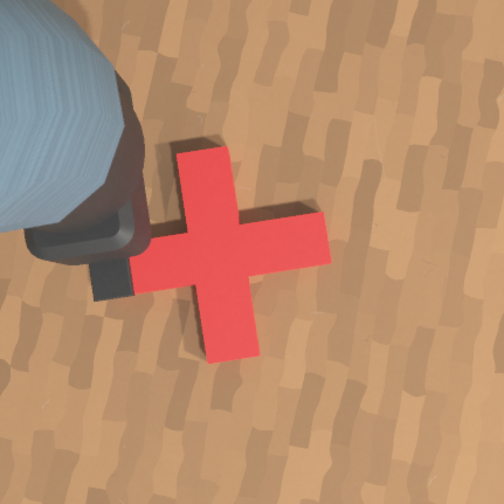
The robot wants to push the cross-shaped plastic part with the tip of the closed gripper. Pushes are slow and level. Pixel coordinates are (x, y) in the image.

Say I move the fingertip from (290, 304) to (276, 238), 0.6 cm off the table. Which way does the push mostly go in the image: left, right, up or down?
up

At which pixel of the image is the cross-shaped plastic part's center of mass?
(218, 255)

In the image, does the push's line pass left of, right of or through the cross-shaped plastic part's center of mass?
Right of it

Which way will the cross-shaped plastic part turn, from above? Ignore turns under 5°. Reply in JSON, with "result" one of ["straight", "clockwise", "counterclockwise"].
{"result": "counterclockwise"}
